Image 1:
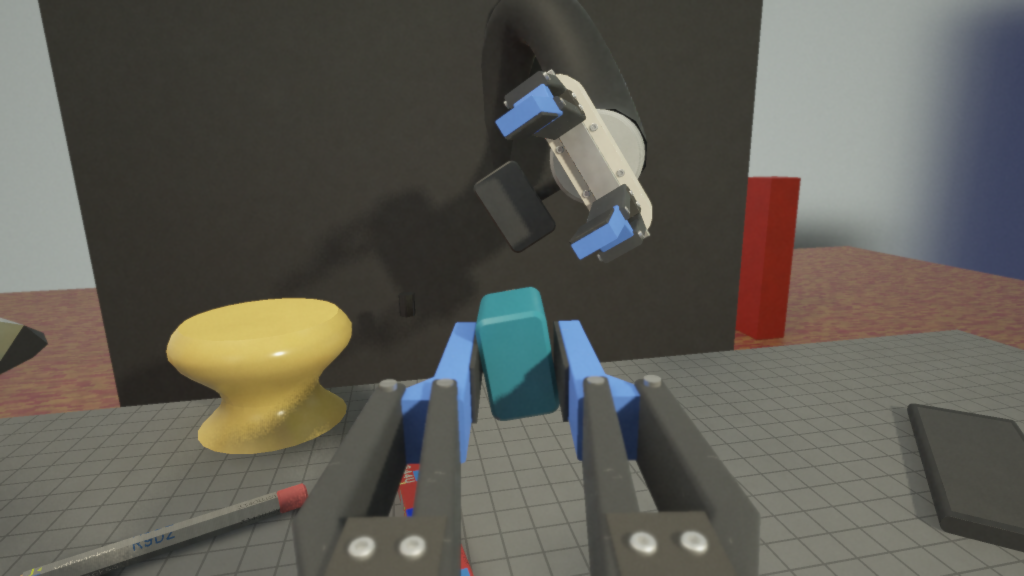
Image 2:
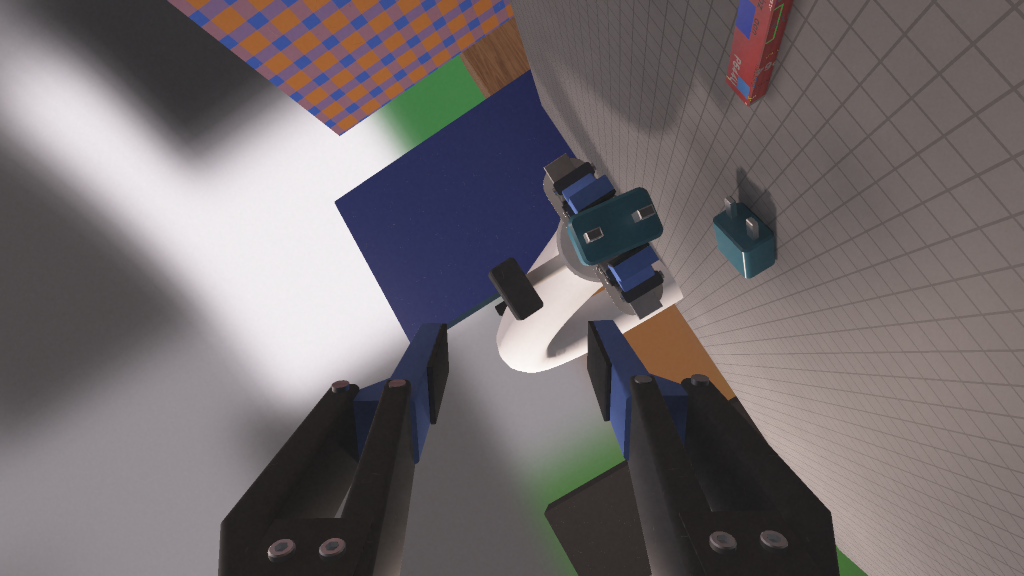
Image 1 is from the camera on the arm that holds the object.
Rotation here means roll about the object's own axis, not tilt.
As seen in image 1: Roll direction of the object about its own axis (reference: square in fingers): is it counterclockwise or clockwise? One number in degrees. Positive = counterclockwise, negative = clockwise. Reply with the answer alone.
9
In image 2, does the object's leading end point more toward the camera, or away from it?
toward
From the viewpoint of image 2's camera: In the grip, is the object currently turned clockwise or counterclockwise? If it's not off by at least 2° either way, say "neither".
clockwise
